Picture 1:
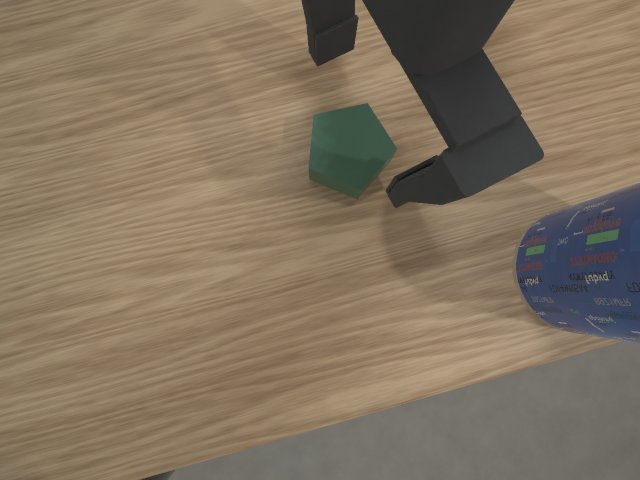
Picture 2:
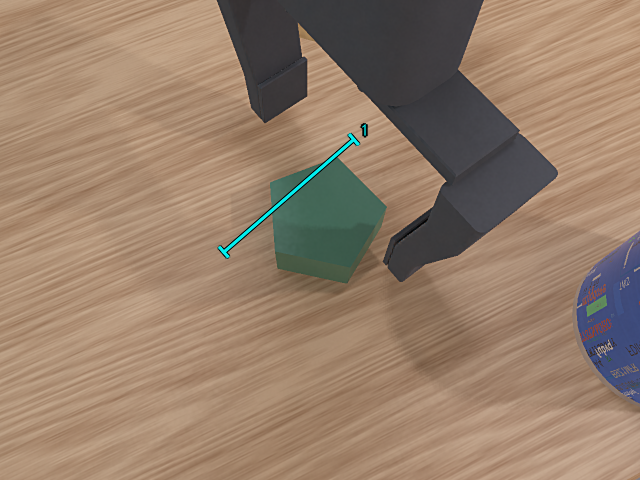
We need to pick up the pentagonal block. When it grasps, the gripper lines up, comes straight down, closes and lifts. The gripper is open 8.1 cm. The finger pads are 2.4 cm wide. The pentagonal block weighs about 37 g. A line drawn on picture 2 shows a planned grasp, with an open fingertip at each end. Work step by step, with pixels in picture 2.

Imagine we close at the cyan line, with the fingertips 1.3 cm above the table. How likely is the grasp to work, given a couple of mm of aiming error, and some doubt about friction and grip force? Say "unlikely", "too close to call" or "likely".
Open fingertips: (223, 252) and (353, 139)
Way in: clear.
The fingers overlap it by 0.9 cm from their tips.
Width at the pads: 4.4 cm
Once gripped, the pads press on it about 20° from head-on.
Weight: about 37 g
Center of mass: (323, 222), 1.7 cm horizontally from the middle of where it's gripped
The pads can hold that.
Answer: likely
